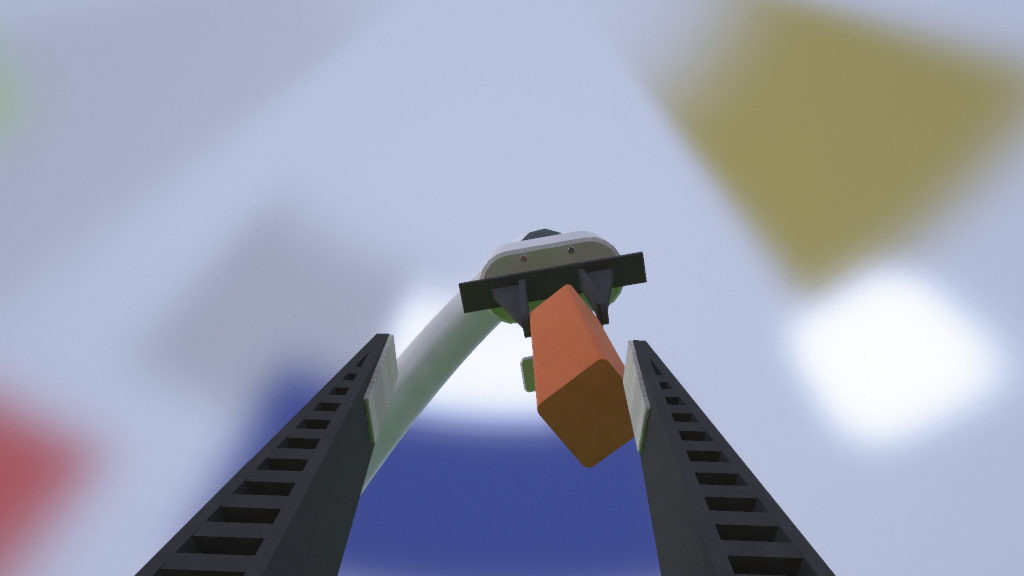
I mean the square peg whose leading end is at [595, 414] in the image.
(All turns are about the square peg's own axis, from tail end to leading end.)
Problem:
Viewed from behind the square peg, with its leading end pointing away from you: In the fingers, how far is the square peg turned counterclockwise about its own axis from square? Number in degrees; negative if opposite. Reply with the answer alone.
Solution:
-29

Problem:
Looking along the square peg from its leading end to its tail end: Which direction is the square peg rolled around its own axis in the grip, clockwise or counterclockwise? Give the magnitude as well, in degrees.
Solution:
counterclockwise, 29°

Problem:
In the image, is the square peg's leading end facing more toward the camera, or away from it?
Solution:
toward
